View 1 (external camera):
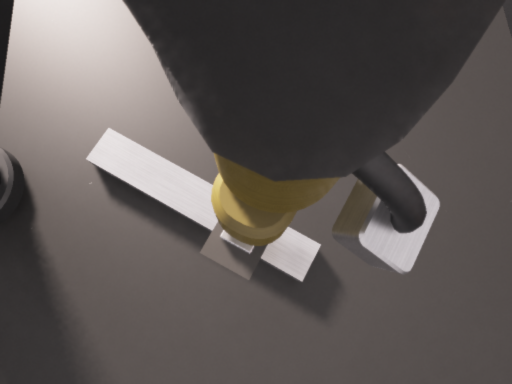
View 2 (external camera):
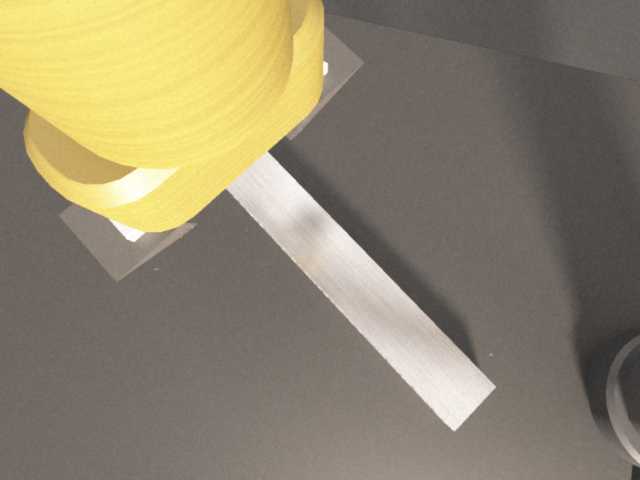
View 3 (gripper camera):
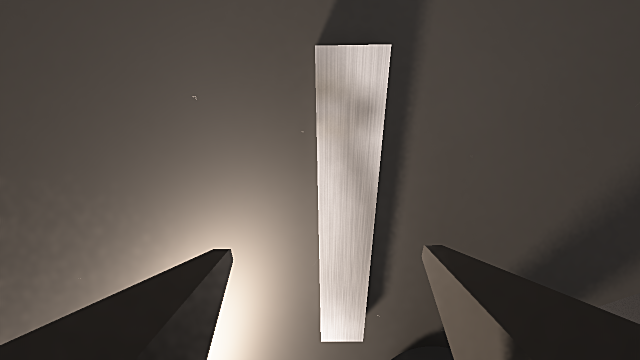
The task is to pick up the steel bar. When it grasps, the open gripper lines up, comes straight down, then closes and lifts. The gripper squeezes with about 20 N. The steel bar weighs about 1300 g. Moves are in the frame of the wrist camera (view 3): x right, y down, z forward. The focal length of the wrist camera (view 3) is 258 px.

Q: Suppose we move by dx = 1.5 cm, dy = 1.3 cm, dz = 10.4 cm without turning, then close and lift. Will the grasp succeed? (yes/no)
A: yes

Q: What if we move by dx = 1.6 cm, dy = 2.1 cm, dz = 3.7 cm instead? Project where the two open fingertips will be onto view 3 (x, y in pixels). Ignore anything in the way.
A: [296, 276] and [425, 274]

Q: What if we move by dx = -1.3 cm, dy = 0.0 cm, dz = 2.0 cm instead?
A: [215, 239] and [367, 236]
